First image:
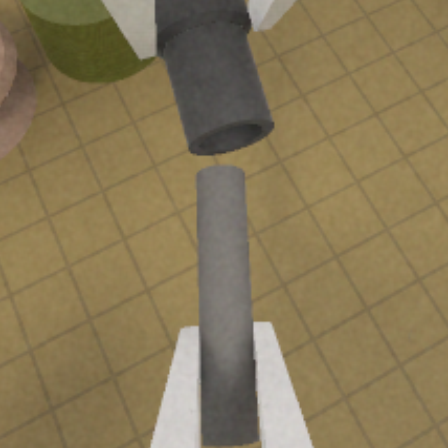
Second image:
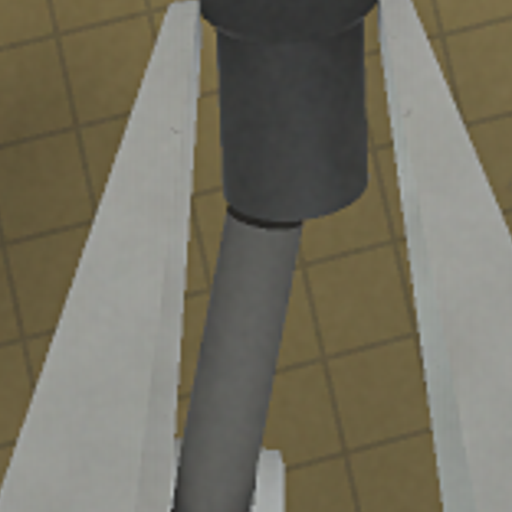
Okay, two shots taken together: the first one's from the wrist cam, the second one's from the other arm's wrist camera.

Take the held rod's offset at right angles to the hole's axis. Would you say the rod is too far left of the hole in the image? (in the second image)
Yes
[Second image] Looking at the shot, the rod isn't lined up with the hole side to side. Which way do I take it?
Right
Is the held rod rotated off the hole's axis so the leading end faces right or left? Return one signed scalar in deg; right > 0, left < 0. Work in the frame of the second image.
13
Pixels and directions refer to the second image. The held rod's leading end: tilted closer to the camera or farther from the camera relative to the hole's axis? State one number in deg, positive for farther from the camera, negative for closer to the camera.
8
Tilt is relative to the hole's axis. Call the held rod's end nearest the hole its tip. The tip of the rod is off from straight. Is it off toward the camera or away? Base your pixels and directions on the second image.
away
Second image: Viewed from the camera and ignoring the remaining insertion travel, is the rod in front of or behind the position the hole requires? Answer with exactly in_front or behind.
behind
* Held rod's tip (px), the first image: (220, 175)
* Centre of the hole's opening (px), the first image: (231, 138)
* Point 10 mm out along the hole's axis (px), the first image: (249, 198)
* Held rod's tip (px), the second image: (265, 213)
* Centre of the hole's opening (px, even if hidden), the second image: (295, 182)
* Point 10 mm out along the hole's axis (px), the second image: (299, 280)
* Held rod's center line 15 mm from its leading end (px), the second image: (236, 368)
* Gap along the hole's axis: 4.5 mm
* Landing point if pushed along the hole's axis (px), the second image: (264, 170)
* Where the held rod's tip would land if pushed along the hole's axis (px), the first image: (213, 148)
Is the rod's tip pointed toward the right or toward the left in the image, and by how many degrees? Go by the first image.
Toward the right, 12°
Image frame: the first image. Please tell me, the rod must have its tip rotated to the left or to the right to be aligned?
To the left.
